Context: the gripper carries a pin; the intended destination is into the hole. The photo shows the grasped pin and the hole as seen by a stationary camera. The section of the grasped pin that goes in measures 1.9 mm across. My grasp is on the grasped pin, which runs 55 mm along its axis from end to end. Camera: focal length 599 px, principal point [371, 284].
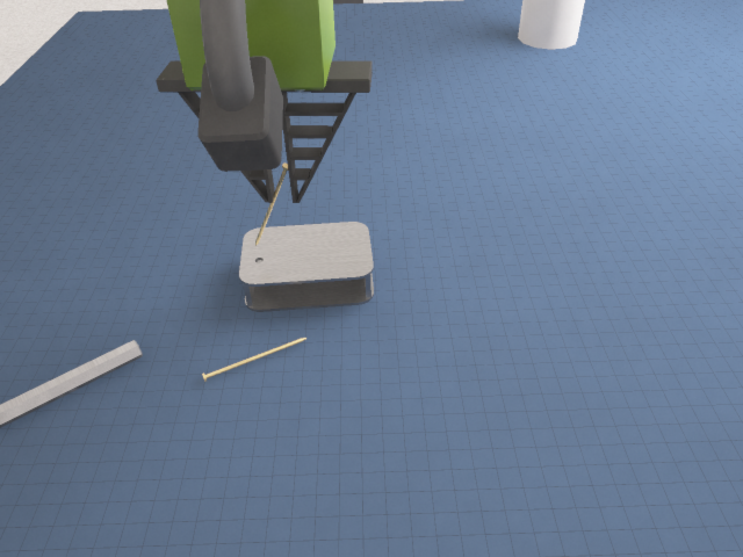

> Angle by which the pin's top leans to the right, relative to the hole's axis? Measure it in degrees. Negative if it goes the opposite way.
23.1
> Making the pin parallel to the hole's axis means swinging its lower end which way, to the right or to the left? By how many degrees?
right, 23.1°
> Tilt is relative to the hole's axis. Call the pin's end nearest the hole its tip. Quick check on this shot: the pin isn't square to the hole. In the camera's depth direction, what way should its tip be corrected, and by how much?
Toward the camera, 8.7°
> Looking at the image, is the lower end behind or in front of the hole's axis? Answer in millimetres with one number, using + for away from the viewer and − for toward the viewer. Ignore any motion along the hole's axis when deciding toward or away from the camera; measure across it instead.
-1
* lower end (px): [255, 245]
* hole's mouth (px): [259, 260]
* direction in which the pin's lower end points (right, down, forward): [-0.40, 0.66, 0.64]
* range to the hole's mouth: 33.9 cm
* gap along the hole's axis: 11 mm
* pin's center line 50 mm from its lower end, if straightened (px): [240, 165]
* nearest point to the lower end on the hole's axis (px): [256, 244]
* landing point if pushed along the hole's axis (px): [258, 261]
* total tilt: 24.6°
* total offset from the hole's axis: 1 mm
